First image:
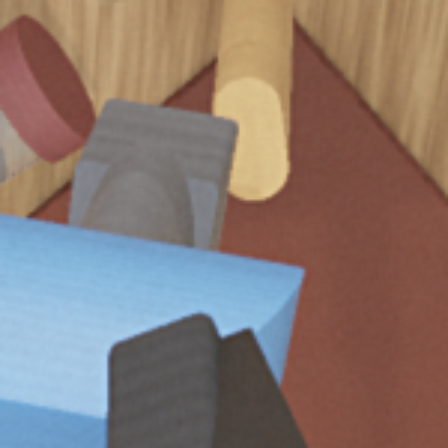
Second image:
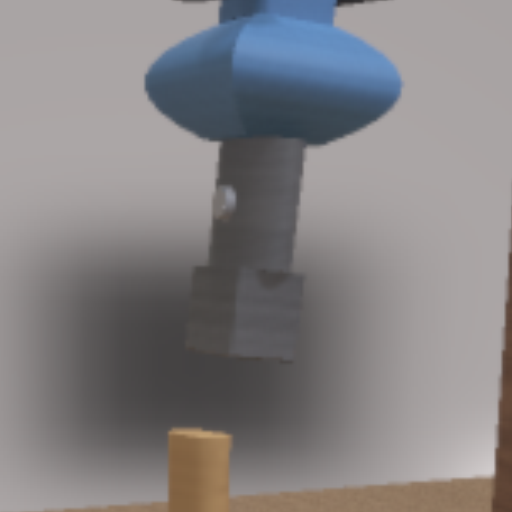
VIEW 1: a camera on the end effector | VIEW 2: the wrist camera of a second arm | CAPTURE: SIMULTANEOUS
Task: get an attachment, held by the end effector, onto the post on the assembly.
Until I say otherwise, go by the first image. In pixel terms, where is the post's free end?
(250, 140)

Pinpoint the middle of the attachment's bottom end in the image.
(158, 201)

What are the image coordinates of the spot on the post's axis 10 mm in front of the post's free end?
(247, 189)

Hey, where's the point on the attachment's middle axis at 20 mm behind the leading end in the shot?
(118, 310)

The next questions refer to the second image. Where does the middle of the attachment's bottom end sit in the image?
(238, 355)

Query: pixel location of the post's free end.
(199, 433)

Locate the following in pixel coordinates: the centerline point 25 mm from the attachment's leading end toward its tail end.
(257, 187)

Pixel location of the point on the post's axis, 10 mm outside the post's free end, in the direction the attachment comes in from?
(200, 367)

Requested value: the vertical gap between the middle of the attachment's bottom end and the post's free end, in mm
11.5

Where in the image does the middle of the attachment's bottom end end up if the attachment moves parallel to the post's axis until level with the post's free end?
(236, 430)

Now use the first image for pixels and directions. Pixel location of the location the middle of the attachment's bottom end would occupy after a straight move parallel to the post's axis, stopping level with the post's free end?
(166, 145)

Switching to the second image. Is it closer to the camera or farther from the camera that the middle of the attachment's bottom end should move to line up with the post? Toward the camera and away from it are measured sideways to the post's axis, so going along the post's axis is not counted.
Closer

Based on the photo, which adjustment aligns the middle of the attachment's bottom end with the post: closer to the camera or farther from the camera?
Closer

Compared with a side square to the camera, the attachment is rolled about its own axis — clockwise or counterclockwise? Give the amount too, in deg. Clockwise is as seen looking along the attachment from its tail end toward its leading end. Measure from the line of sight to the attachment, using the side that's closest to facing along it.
27.0° counterclockwise

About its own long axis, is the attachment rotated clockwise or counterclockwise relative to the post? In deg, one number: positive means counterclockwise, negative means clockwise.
-16.5

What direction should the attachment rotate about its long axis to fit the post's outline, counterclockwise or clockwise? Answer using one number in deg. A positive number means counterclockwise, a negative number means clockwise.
16.5

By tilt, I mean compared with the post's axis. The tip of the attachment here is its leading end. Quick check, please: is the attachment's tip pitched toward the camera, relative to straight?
Yes

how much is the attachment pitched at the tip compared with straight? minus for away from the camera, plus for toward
+2.3°
